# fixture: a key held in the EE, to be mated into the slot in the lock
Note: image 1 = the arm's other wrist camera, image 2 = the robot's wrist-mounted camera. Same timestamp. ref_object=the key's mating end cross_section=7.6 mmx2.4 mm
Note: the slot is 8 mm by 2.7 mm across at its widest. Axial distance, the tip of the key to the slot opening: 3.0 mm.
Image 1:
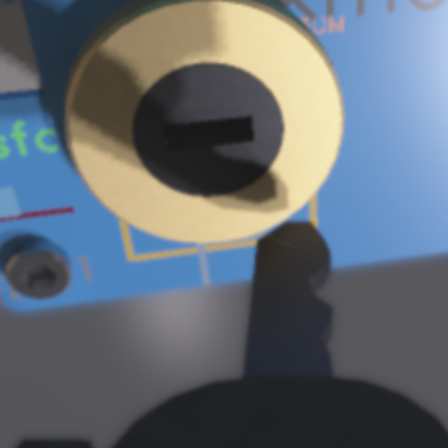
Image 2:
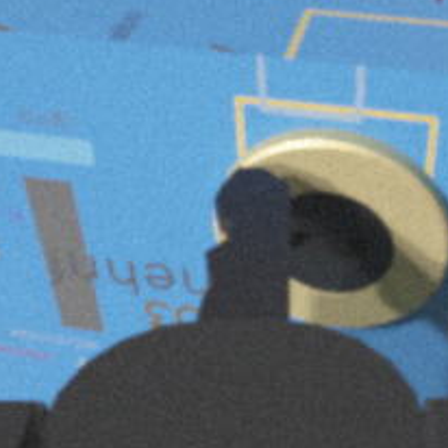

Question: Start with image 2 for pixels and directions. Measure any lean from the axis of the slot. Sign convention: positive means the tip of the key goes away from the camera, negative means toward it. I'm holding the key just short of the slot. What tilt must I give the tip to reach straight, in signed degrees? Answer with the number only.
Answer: -4

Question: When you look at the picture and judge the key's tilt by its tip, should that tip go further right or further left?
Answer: The tip should go further right.

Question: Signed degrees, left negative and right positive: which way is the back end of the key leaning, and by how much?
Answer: +11°

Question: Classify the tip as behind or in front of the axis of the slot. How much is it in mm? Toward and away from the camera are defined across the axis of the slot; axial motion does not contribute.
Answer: 7.5 mm in front

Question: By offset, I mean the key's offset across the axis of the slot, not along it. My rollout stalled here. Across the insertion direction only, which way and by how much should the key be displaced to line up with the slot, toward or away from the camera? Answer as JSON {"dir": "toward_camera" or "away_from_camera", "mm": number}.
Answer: {"dir": "away_from_camera", "mm": 7.5}
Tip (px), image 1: (299, 230)
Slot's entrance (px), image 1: (209, 133)
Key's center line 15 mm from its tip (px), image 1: (293, 337)
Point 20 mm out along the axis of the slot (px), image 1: (237, 270)
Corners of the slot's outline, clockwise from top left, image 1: (162, 125), (252, 114), (254, 141), (167, 151)
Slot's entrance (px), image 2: (329, 244)
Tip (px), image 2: (250, 176)
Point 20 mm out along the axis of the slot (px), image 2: (289, 387)
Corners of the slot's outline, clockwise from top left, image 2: (291, 229), (367, 239), (366, 259), (292, 249)
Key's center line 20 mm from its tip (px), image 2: (242, 324)
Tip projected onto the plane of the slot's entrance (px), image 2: (258, 158)
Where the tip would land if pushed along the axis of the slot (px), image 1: (294, 212)

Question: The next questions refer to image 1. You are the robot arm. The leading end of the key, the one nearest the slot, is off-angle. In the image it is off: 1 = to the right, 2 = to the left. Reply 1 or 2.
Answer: 1

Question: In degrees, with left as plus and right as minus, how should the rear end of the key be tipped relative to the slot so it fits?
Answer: -12°
